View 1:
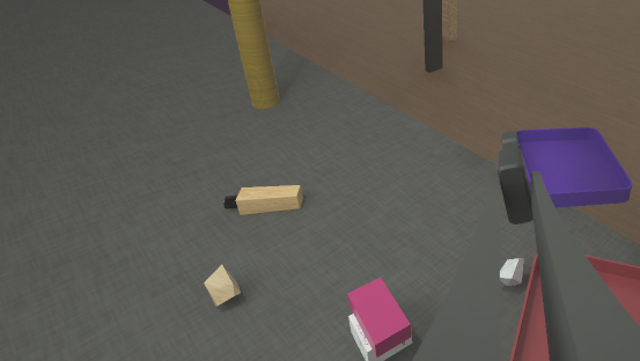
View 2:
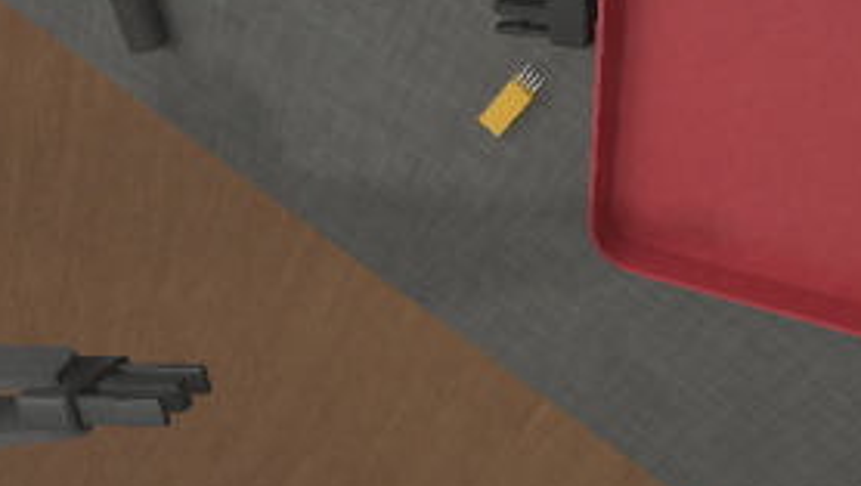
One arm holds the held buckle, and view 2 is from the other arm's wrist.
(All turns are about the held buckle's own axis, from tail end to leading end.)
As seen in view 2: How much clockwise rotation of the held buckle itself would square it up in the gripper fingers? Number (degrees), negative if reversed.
-12.3
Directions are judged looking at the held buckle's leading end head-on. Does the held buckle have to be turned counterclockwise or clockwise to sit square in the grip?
Counterclockwise
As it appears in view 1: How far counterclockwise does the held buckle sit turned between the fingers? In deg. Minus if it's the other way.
12.3
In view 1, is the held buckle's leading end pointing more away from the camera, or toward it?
Away
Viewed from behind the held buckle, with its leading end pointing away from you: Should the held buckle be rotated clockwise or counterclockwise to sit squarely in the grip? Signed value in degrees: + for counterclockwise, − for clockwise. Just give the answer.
-12.3
